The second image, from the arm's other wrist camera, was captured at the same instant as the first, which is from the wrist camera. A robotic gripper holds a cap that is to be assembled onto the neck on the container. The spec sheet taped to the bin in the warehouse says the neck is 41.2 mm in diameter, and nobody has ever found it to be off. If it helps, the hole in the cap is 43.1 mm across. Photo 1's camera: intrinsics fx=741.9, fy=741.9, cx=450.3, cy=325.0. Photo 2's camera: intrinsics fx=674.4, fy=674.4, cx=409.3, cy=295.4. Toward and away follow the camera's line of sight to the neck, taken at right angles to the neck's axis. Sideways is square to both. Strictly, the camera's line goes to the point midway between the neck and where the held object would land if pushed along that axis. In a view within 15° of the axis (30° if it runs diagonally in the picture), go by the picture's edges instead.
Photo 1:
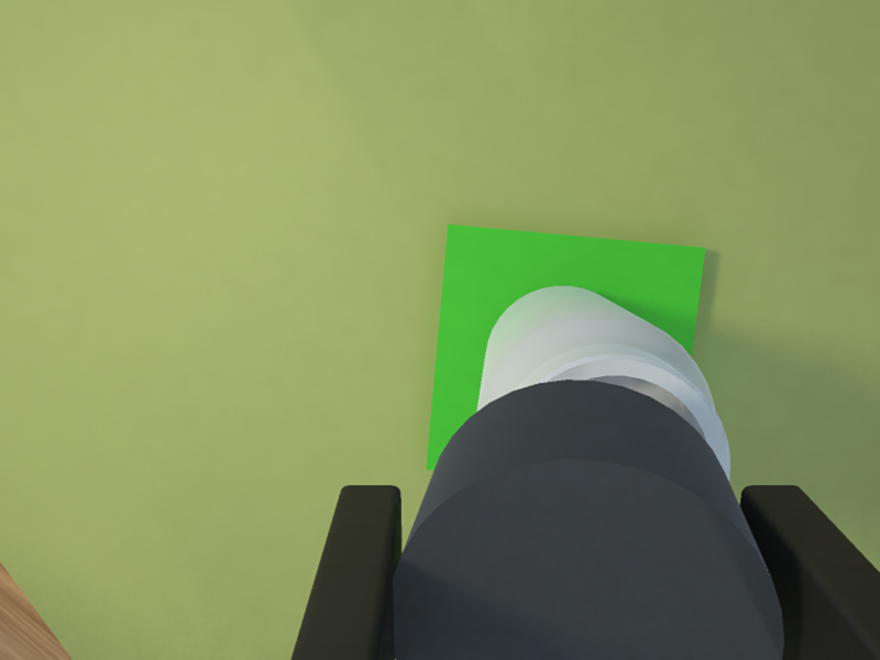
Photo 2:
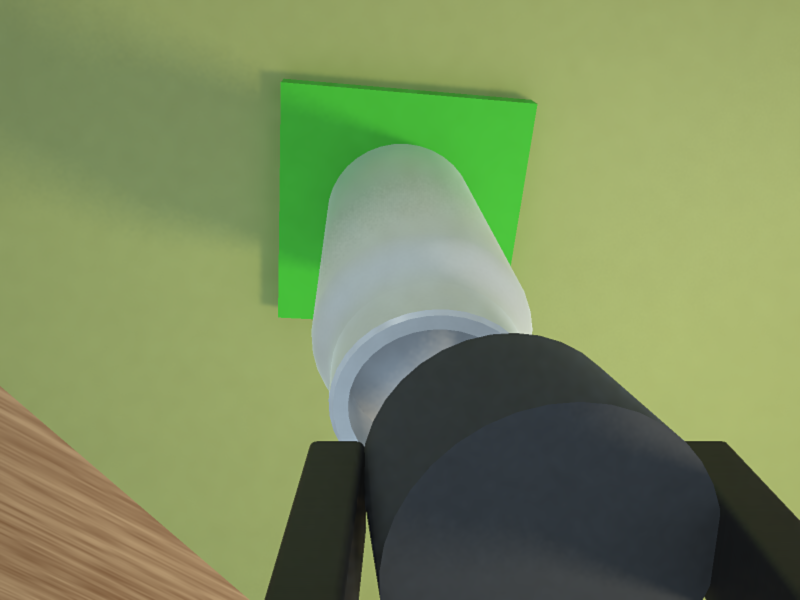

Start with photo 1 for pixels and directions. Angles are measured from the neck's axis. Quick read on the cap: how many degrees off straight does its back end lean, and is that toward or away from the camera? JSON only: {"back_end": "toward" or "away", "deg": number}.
{"back_end": "away", "deg": 6.8}
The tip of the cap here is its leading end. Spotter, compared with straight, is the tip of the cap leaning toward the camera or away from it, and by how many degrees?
Toward the camera, 6.8°
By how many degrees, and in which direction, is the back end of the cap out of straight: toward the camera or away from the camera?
6.8°, away from the camera
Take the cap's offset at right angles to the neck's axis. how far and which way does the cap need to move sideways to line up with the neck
8.8 mm right
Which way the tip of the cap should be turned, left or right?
It should be turned to the left.
